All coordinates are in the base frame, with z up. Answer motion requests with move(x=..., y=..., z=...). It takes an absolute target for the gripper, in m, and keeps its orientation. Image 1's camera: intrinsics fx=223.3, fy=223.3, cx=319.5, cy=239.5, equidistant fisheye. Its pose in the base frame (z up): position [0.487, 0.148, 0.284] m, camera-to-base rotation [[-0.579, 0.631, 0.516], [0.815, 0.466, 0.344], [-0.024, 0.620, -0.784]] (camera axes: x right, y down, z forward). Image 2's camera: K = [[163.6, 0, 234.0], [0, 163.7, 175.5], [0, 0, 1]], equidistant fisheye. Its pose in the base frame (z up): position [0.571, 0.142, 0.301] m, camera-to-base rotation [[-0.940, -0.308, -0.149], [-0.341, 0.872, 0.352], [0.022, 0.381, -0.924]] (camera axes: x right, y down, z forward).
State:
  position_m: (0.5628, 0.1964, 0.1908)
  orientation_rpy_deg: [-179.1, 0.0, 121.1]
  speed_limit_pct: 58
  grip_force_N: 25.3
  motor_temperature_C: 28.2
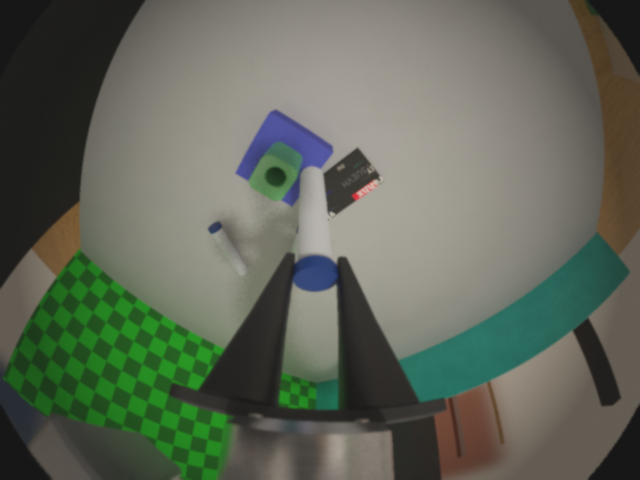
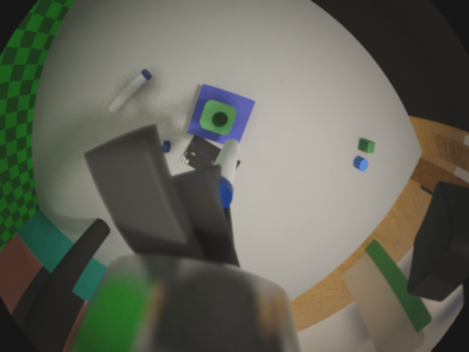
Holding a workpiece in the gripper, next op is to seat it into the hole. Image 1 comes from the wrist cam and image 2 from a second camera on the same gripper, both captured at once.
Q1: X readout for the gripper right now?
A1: 0.5628

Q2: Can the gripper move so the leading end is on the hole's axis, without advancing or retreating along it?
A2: move(x=0.5888, y=0.1703, z=0.1908)
